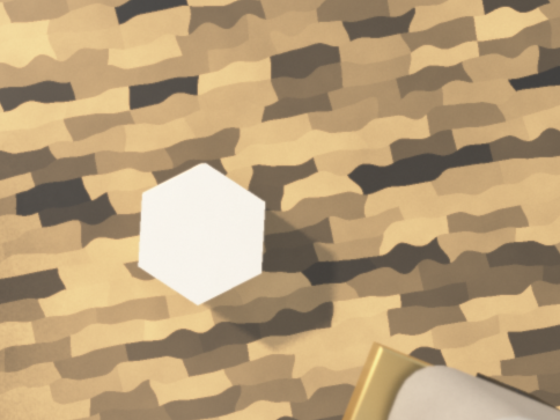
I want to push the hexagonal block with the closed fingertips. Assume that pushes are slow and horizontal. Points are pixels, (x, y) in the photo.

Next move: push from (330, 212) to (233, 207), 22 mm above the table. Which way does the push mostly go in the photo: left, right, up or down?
left

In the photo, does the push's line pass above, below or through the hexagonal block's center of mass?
Above it

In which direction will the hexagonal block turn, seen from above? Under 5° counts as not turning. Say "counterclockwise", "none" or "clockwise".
counterclockwise
